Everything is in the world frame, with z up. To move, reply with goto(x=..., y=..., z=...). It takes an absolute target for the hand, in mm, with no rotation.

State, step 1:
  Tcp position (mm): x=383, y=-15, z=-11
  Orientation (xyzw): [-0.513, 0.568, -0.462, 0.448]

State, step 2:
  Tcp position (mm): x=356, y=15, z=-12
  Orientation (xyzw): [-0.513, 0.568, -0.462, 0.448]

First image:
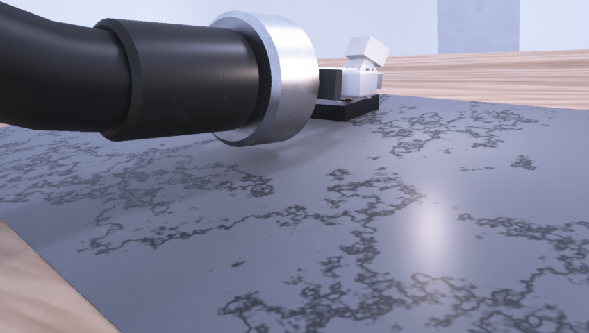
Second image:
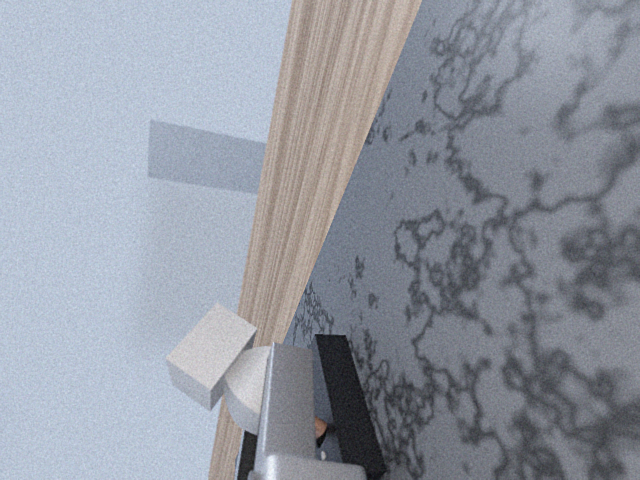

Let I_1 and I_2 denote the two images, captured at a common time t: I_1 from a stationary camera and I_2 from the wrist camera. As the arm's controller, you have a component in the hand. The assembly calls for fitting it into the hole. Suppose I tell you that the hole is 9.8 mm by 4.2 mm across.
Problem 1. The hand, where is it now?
x=356, y=15, z=-12

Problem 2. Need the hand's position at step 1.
x=383, y=-15, z=-11

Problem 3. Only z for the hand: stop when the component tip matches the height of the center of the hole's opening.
goto(x=356, y=15, z=-13)
